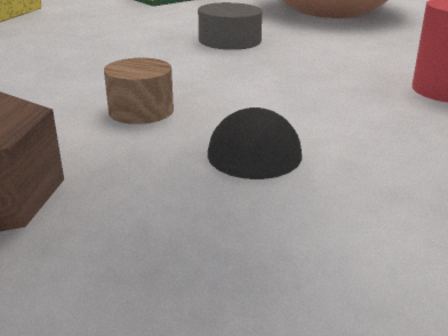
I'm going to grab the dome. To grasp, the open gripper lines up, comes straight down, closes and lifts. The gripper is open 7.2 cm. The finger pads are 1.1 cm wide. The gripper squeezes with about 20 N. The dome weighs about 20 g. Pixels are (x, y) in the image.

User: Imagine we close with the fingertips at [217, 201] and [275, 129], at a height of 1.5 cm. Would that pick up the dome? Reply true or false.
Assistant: false
